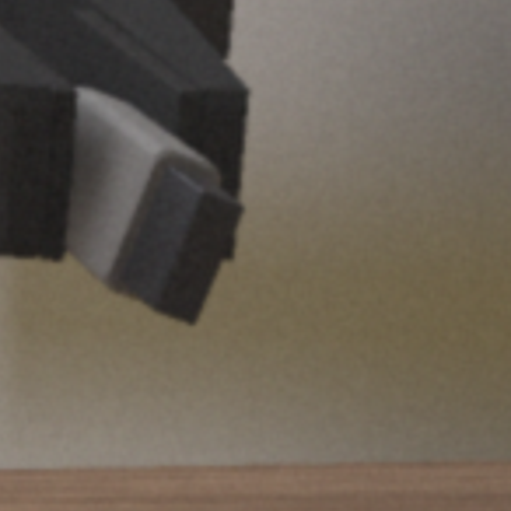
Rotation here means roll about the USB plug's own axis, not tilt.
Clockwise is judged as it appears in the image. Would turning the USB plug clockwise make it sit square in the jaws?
no
